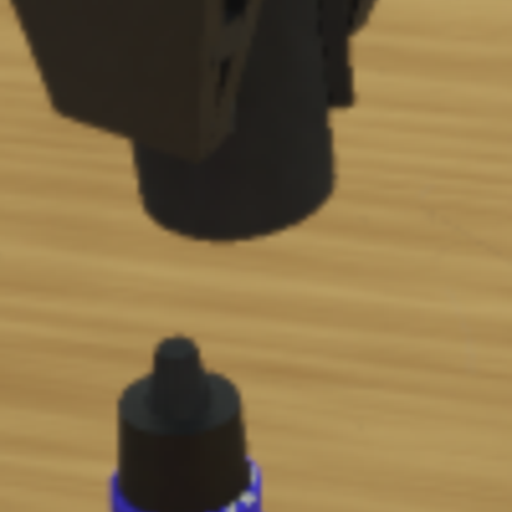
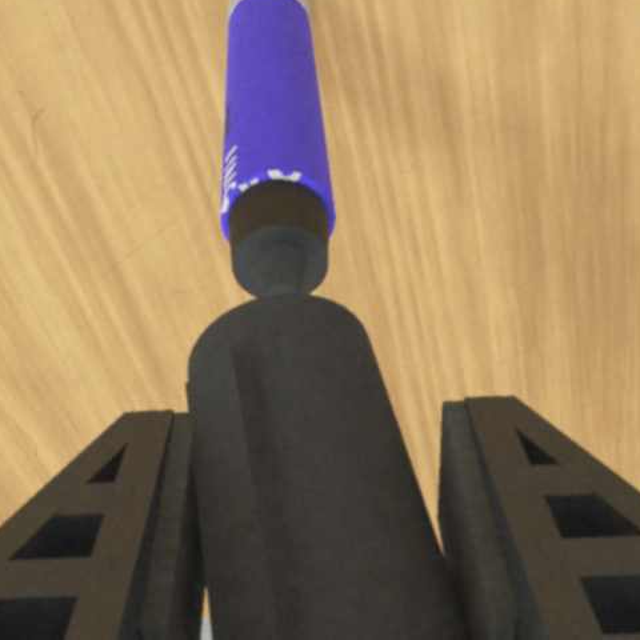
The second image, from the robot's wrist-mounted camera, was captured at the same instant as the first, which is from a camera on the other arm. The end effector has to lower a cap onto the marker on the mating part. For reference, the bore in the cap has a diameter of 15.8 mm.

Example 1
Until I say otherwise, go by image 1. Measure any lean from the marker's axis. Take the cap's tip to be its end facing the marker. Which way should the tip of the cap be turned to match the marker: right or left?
Left

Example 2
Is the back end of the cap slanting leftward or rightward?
It slants leftward.

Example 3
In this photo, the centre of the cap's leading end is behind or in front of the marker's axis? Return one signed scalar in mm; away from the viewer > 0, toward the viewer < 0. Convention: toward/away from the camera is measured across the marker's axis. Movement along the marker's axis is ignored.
-3.8

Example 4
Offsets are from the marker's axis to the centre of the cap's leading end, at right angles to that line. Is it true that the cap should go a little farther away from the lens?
Yes

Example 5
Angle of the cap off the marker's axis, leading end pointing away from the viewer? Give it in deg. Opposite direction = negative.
6

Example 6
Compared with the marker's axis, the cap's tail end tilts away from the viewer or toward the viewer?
Toward

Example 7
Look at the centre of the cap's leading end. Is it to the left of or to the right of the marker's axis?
Right

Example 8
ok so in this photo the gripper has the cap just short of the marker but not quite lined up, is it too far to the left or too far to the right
too far to the right

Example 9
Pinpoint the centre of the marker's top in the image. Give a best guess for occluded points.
(176, 347)

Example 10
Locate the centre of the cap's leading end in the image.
(238, 186)

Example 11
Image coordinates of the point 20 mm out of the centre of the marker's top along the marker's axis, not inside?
(165, 180)

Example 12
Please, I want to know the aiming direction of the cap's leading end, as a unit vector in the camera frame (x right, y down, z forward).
[0.11, 0.79, 0.60]

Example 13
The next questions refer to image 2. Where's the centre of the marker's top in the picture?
(281, 297)

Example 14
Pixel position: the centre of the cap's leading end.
(279, 362)

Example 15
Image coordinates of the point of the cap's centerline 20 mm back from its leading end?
(314, 517)

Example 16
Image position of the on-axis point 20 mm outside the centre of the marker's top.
(287, 409)

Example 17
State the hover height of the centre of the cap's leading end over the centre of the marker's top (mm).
20.8

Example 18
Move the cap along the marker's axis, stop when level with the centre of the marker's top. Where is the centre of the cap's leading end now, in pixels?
(275, 246)

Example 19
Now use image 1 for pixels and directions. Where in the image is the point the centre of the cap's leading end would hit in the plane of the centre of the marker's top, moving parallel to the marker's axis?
(246, 362)

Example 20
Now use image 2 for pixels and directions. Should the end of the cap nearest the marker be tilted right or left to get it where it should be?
right

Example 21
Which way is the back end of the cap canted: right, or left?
It's canted right.

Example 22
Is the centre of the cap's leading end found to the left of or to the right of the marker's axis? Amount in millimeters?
0.6 mm left
